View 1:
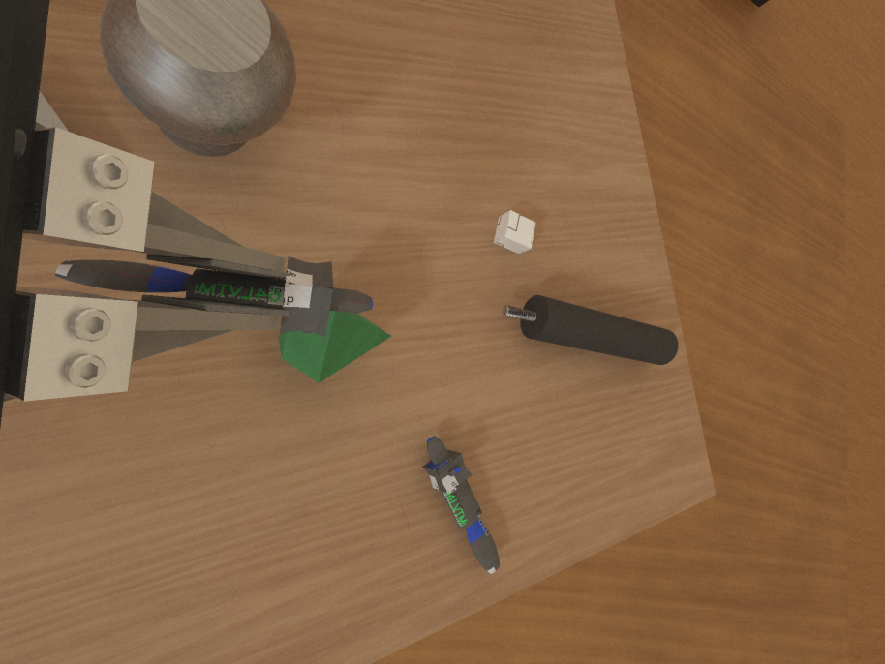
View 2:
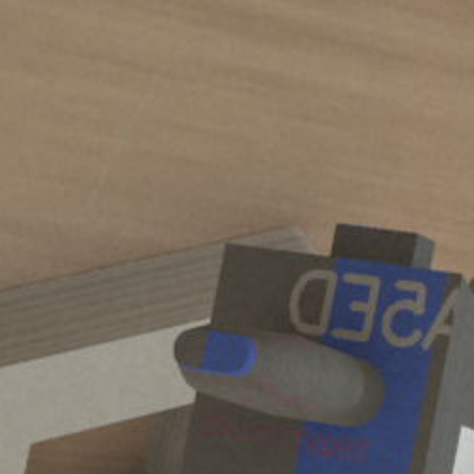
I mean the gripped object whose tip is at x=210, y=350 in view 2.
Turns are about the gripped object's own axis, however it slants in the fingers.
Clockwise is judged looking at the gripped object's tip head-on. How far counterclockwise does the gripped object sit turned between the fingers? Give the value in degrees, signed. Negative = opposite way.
29

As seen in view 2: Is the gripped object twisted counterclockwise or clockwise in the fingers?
counterclockwise
